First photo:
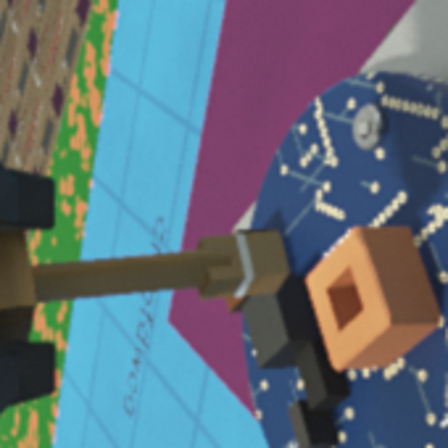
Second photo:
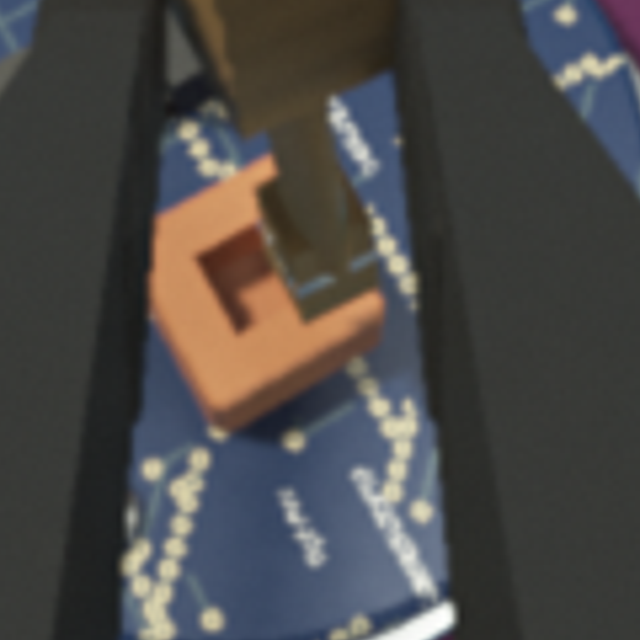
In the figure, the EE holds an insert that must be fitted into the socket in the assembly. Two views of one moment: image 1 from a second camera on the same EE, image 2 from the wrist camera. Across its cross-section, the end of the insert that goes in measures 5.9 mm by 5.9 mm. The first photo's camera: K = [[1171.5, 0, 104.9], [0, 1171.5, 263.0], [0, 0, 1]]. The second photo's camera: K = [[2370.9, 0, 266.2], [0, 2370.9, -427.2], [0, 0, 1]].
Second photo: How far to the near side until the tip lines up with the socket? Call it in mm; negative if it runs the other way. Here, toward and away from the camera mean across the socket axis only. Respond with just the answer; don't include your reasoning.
-3.6
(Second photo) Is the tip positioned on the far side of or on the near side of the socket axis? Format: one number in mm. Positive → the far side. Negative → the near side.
-3.6
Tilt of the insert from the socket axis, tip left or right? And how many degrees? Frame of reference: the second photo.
5° right
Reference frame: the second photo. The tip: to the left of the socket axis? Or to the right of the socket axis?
Right
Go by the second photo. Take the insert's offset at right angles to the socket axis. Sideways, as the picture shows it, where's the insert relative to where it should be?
Too far right
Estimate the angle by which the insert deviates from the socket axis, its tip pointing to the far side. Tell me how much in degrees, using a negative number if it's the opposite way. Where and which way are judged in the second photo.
-11
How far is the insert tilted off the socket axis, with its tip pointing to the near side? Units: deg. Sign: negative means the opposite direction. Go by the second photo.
11
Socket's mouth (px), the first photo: (344, 299)
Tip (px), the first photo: (278, 261)
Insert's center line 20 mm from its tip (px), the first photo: (122, 276)
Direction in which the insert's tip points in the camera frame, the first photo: [0.98, -0.09, 0.20]
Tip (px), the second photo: (323, 274)
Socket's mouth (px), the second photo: (254, 273)
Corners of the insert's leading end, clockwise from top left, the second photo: (266, 258), (342, 220), (381, 290), (304, 329)
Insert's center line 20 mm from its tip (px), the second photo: (298, 124)
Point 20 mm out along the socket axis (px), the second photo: (249, 186)
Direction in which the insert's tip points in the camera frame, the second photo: [0.10, 0.68, 0.73]
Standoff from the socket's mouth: 12.1 mm
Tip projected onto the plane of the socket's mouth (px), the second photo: (322, 322)
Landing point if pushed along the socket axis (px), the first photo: (359, 261)
